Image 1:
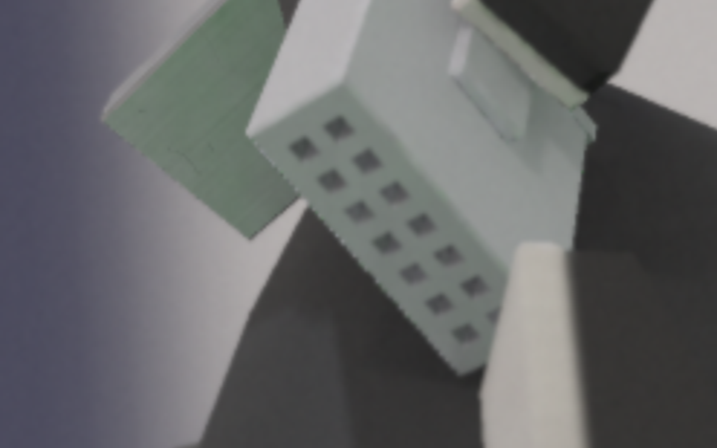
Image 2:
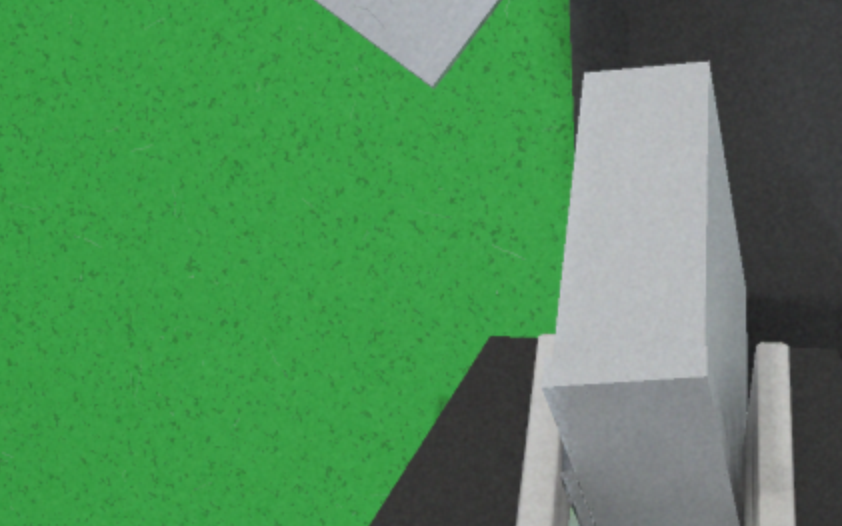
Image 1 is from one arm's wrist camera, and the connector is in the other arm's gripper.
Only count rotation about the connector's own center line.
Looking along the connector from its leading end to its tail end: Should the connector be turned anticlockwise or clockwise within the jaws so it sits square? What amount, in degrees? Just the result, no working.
10° anticlockwise
